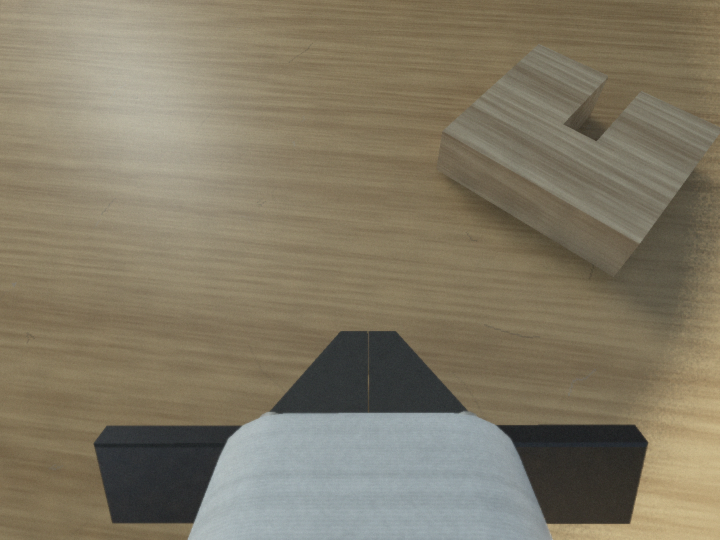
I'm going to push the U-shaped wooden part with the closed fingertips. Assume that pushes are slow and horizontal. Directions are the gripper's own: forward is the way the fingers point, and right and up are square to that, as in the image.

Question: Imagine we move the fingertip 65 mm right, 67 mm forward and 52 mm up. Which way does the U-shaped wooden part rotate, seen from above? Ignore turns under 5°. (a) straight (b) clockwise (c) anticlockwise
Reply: b

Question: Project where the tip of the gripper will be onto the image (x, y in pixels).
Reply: (545, 126)

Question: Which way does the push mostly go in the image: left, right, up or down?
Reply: up

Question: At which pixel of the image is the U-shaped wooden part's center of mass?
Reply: (570, 152)

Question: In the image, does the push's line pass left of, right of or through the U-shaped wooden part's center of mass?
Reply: Left of it

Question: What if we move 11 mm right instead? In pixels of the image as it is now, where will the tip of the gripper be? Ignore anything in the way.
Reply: (405, 341)

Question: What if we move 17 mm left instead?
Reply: (309, 341)

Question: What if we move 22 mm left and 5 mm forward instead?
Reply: (291, 333)

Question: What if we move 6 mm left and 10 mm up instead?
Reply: (344, 308)

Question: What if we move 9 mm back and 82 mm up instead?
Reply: (366, 15)

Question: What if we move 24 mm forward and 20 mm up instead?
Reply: (367, 247)
